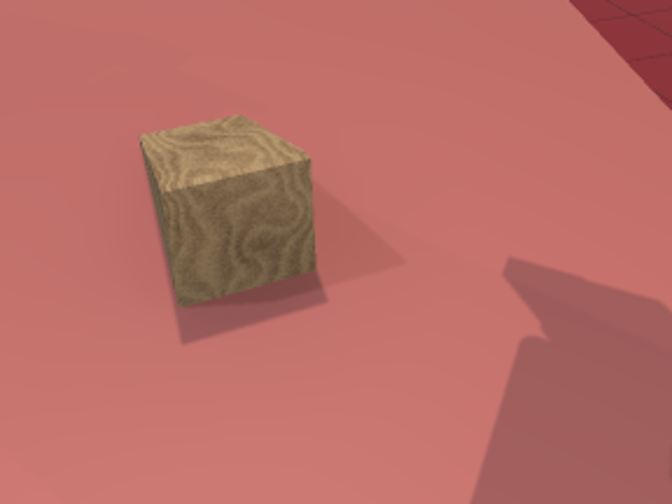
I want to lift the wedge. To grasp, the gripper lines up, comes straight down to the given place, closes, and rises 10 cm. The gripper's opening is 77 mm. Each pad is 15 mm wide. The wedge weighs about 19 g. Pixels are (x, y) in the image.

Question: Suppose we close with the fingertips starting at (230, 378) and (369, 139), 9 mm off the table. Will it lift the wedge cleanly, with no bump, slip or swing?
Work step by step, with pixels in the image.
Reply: Way in: clear.
The fingers overlap it by 20 mm from their tips.
They meet a corner or a slope.
That's too steep for friction to hold.
Answer: No.
